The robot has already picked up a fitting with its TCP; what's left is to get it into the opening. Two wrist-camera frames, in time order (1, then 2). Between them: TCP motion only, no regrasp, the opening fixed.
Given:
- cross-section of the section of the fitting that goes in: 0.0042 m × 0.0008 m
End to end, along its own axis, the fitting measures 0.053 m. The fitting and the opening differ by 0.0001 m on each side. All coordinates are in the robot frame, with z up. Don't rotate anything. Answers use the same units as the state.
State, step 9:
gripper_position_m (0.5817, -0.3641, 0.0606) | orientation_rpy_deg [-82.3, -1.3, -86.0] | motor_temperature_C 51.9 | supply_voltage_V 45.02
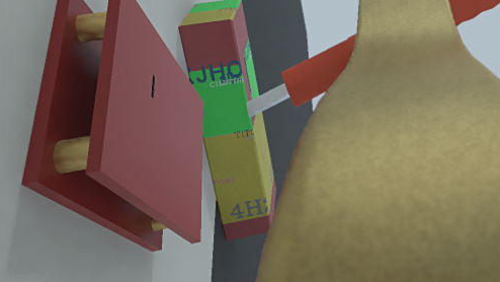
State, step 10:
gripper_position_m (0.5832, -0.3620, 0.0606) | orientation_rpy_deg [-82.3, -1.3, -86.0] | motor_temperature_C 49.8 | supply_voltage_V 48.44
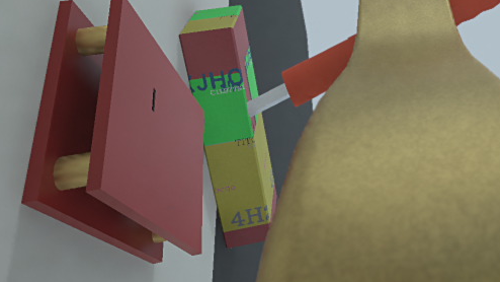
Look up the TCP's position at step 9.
(0.5817, -0.3641, 0.0606)
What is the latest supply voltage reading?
48.44 V
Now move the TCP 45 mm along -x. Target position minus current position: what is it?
(-0.0450, 0.0000, 0.0000)
